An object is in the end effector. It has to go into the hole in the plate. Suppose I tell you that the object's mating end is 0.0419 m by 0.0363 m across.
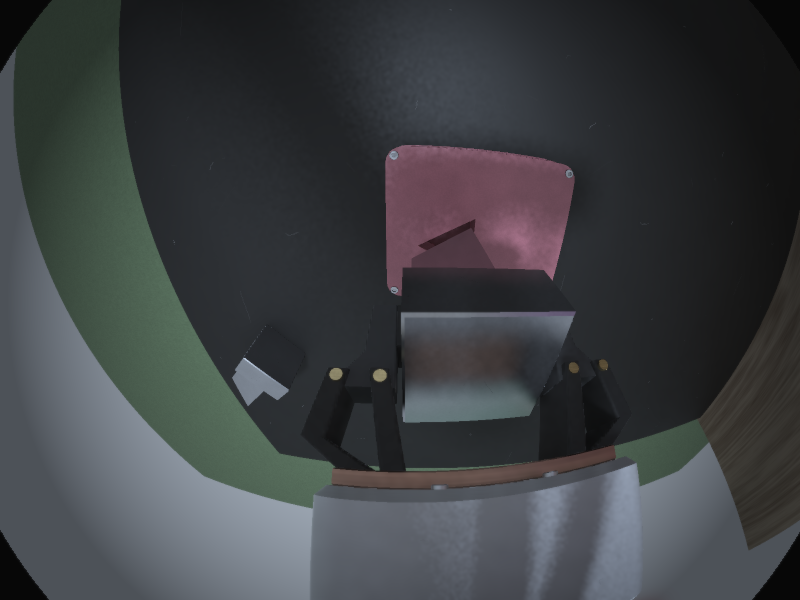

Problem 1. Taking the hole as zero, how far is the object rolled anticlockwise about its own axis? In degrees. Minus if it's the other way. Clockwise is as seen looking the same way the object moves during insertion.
1

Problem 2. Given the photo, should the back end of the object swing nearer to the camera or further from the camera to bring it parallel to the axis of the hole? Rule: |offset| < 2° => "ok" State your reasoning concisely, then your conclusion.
Leading end at [449, 257]
50 mm back along its center line: [461, 300]
If it were straight, that would be at [455, 300]
The difference has a component of 1.9 px further from the camera
At about 1.72 px/mm, that's 1.9 / 1.72 = 1.1 mm
Its back end leans asin(1.1 / 50) = 1° that way, so its leading end points nearer to the camera
Answer: ok

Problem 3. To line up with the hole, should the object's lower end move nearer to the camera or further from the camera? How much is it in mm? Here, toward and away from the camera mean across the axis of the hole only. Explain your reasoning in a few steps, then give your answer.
Leading end at [449, 257], hole at [454, 247]
Gap along the axis ≈ 14.0 mm
Pushed straight in, it lands at [448, 249]
Its miss has a component of 0.8 px further from the camera
Scale that way ≈ 1.35 px/mm
Offset = 0.8 / 1.35 = 0.6 mm
Answer: 0.6 mm nearer

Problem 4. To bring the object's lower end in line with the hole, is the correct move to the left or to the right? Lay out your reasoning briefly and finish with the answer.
Leading end at [449, 257], hole at [454, 247]
Gap along the axis ≈ 14.0 mm
Pushed straight in, it lands at [448, 249]
Its miss has a component of 6.3 px to the left
Scale that way ≈ 1.46 px/mm
Offset = 6.3 / 1.46 = 4.3 mm
Answer: right
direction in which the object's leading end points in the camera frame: [0.02, -0.55, 0.83]
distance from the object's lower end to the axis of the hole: 4.4 mm
